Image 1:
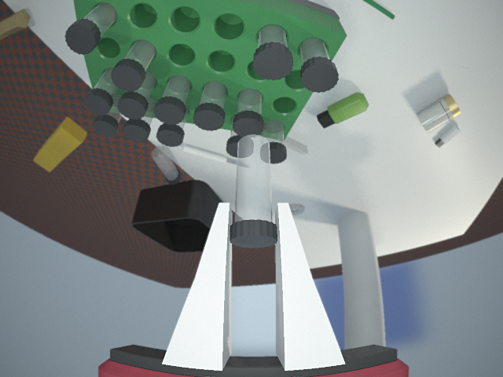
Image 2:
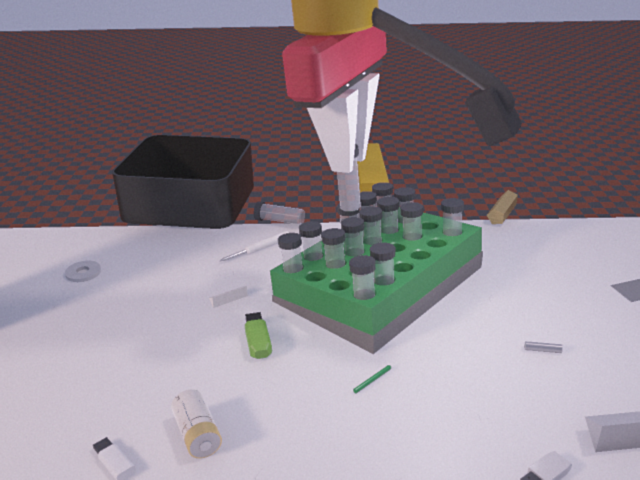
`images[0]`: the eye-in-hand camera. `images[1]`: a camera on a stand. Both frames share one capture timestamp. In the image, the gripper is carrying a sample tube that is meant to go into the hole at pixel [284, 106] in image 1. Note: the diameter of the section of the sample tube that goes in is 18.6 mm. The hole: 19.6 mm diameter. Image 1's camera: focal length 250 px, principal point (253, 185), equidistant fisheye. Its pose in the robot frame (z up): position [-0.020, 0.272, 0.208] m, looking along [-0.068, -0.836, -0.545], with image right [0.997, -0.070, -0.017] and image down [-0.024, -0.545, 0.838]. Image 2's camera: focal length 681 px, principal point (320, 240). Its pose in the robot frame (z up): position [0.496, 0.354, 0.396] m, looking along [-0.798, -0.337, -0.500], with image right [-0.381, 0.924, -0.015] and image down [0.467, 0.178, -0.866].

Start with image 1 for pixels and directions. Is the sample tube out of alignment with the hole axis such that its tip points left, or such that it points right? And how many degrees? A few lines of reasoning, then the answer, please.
Tip at (253, 143)
50 mm back along its center line: (253, 224)
If it were straight, that would be at (249, 224)
The difference has a component of 4.2 px right
At about 2.02 px/mm, that's 4.2 / 2.02 = 2.1 mm
Its rear end leans asin(2.1 / 50) = 2° that way, so its tip points left
Final answer: 2° left
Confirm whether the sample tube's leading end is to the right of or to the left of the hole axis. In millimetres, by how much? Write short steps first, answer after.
Tip at (253, 143), hole at (284, 106)
Gap along the axis ≈ 65.1 mm
Pushed straight in, it lands at (257, 76)
Its miss has a component of 26.8 px left
Scale that way ≈ 1.25 px/mm
Offset = 26.8 / 1.25 = 21.4 mm
Final answer: 21.4 mm left
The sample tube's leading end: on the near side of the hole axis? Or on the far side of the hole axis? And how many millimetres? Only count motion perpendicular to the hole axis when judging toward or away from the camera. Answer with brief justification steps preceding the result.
Image 1: tip at (253, 143), hole at (284, 106)
Image 2: tip at (350, 207), hole at (315, 275)
Let g be the gap along the axis, d the offset away from image 1's camera, and s the offset to the right in image 1
s ≈ -21.4 mm
In image 1 it looks 20.9 mm out along the axis: 0.7 g + 0.72 d + 0.05 s = 20.9
In image 2 it looks 38.6 mm across the axis (right is positive): -0.89 d - 0.45 s = 38.6
Solving: g = 64.9 mm, d = -32.6 mm
Final answer: 32.6 mm to the near side
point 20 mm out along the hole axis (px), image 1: (285, 123)
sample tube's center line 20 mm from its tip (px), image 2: (348, 187)
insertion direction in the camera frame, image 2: [0.09, 0.89, 0.44]
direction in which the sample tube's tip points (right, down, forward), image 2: [0.10, 0.87, 0.48]
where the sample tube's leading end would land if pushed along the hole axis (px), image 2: (355, 269)
